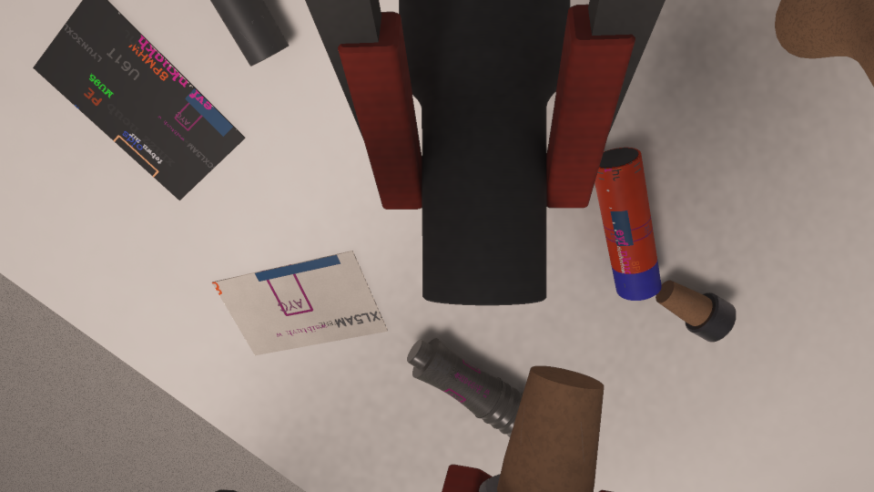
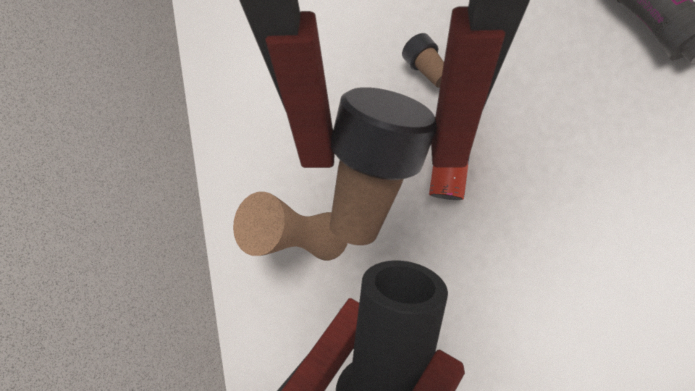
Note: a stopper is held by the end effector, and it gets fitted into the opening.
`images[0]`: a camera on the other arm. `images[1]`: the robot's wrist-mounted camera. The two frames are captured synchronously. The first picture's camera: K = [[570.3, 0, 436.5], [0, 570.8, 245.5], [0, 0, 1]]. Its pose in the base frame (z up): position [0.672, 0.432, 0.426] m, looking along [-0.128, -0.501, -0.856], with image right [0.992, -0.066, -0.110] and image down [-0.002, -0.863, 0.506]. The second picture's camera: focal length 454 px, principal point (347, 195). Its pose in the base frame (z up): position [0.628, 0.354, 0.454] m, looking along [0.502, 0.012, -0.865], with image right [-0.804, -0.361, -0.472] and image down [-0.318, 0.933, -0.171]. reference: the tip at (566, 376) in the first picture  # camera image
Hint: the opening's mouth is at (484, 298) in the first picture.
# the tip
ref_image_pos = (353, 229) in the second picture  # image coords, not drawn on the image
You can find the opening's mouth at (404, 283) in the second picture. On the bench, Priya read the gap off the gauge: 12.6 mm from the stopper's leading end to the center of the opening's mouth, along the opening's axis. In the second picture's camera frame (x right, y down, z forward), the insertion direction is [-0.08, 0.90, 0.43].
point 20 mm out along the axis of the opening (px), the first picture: (484, 408)
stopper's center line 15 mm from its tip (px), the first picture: (549, 462)
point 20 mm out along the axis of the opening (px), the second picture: (416, 216)
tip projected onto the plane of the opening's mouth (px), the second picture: (349, 270)
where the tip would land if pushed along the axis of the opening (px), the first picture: (566, 302)
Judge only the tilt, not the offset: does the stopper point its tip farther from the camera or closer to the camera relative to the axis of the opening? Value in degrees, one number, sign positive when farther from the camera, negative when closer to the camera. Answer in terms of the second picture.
+6
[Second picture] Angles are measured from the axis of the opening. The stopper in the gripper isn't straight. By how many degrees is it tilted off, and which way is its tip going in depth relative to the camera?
6°, tip away from the camera
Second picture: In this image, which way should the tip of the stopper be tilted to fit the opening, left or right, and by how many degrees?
Right, 9 degrees
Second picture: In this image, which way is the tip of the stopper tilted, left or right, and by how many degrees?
Left, 9 degrees
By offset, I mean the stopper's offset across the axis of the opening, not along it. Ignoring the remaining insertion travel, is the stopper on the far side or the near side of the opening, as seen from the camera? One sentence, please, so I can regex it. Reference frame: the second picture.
It is on the far side.
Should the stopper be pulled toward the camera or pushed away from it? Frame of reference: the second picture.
pulled
